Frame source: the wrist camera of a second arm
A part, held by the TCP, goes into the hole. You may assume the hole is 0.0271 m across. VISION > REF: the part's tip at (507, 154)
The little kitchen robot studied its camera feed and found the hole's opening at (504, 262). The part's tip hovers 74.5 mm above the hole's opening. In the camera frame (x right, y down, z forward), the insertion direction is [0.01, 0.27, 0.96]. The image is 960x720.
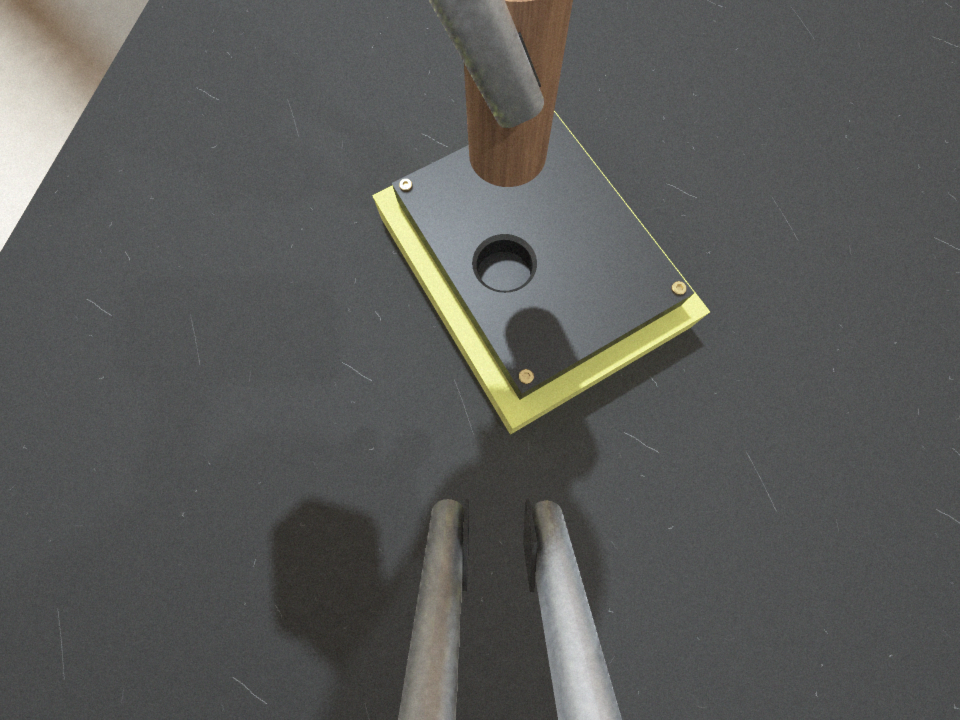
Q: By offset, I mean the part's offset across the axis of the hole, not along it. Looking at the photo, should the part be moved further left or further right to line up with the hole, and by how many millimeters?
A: Further right, 2 mm
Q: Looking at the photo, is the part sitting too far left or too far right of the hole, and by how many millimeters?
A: Too far left, 2 mm
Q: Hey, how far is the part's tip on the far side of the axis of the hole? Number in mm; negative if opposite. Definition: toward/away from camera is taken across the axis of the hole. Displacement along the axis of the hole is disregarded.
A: 0
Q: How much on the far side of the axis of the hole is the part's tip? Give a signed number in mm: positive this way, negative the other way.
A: 0
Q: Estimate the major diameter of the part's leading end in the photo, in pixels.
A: 77 px
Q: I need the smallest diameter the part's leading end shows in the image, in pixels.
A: 64 px
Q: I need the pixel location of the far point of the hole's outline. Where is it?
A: (506, 237)
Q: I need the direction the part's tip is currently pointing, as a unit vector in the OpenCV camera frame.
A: [0.02, 0.28, 0.96]
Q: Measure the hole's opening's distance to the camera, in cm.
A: 22.7 cm
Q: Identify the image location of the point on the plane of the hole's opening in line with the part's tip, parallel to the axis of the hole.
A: (501, 263)
